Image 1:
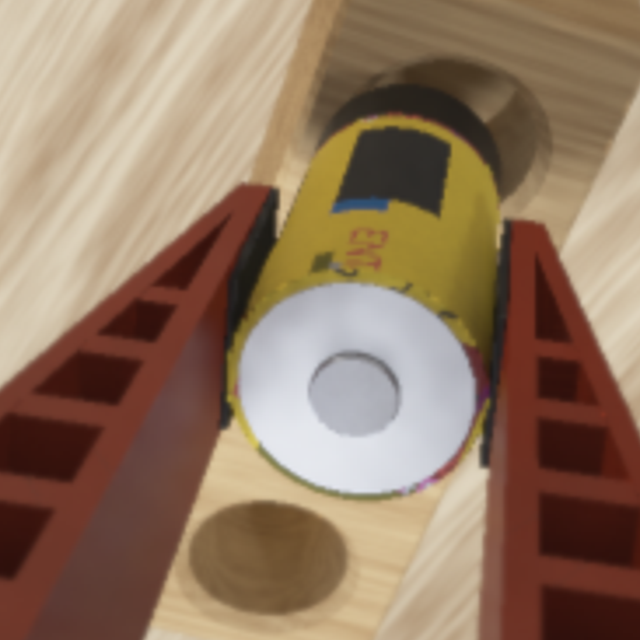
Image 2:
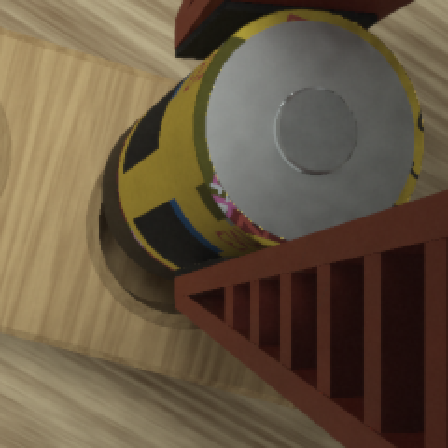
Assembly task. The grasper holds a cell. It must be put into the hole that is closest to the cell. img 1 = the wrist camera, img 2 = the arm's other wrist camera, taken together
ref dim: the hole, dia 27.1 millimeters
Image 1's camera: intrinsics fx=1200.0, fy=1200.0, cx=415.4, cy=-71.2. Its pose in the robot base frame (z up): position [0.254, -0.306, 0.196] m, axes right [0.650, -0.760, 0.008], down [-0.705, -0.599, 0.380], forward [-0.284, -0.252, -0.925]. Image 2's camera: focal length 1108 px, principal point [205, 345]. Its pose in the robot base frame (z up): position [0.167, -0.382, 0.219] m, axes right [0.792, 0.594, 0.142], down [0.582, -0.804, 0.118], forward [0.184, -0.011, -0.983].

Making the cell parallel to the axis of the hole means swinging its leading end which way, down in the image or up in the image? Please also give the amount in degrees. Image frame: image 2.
7° up

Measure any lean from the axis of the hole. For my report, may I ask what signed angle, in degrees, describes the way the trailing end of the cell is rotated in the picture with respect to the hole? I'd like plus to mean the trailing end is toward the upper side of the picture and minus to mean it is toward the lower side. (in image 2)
+7°

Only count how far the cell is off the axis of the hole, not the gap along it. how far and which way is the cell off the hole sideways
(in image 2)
1 mm left

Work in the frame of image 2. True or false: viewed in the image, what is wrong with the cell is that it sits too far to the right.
False

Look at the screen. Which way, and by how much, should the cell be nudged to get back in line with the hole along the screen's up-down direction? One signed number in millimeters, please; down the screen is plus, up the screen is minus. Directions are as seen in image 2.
+5 mm

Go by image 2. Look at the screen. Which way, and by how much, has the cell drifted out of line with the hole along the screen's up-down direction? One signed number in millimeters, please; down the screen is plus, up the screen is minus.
-5 mm

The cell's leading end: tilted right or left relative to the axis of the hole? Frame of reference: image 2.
left

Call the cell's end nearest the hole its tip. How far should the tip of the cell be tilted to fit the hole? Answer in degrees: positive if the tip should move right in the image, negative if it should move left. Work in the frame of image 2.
+8°

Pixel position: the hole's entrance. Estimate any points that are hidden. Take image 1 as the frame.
[442, 150]

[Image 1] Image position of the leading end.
[408, 170]

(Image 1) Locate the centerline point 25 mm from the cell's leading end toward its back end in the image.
[386, 261]

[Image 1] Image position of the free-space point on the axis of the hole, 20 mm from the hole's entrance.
[447, 237]

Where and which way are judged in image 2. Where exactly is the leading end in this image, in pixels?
[187, 195]

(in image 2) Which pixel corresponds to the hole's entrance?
[188, 227]

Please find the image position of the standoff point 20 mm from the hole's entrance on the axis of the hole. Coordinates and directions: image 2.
[206, 229]

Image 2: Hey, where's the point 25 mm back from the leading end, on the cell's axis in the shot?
[239, 169]

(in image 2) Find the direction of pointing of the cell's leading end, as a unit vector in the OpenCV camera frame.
[-0.28, 0.00, 0.96]

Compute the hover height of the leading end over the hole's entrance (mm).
4

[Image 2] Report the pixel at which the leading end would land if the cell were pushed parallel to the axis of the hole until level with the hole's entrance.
[183, 195]

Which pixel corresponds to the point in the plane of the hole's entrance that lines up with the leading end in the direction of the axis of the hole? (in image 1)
[408, 152]

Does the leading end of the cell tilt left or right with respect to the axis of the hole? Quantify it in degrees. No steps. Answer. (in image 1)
6° right
